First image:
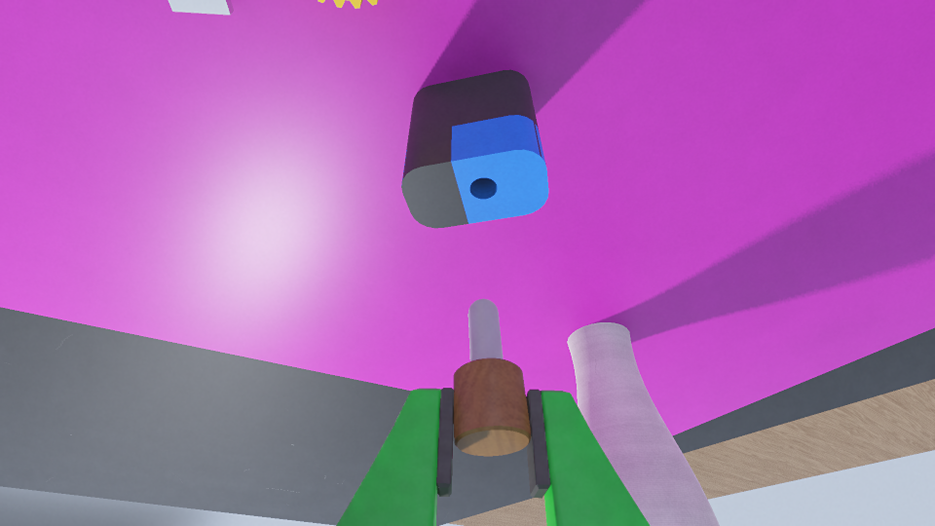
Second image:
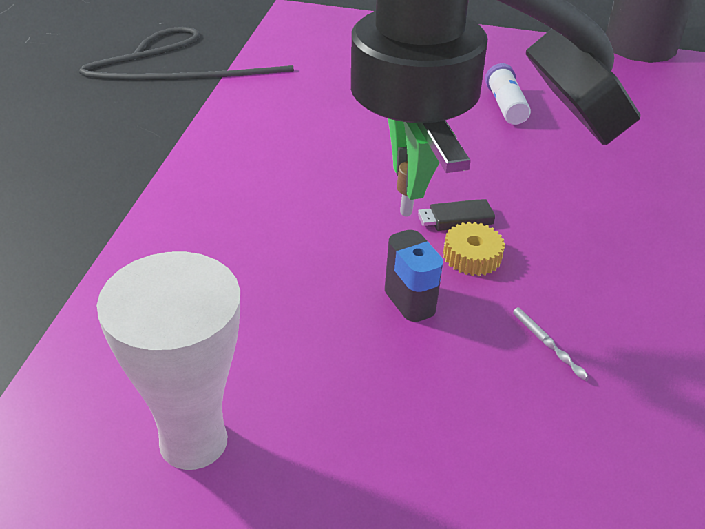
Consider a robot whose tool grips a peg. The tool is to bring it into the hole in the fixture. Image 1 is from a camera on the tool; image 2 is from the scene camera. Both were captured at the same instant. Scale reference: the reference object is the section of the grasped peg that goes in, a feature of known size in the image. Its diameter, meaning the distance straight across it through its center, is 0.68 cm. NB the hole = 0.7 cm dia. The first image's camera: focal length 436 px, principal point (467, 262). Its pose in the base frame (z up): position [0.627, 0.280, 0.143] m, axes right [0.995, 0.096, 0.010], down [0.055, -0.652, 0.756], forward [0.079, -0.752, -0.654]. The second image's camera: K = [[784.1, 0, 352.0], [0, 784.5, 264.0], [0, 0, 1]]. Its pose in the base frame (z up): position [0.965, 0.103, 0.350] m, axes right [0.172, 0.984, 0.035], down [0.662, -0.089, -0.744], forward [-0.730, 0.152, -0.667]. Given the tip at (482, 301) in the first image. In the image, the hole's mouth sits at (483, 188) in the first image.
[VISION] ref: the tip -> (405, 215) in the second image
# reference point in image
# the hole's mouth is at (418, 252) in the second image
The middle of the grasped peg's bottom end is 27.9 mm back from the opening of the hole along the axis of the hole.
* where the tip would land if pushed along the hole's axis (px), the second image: (401, 253)
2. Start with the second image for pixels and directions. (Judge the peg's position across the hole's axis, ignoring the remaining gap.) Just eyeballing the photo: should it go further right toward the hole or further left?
It should go further right.
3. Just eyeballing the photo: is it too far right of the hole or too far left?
It's too far left.
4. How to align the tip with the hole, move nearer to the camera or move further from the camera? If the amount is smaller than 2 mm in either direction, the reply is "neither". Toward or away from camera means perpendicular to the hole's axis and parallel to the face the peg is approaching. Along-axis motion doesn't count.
further
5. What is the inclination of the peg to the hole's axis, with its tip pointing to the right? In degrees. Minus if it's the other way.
-2
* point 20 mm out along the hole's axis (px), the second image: (421, 225)
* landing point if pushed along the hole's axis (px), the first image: (479, 217)
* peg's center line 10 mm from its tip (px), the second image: (407, 200)
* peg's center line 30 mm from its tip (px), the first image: (492, 434)
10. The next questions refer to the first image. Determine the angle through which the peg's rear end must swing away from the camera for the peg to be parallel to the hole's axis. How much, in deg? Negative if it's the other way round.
1
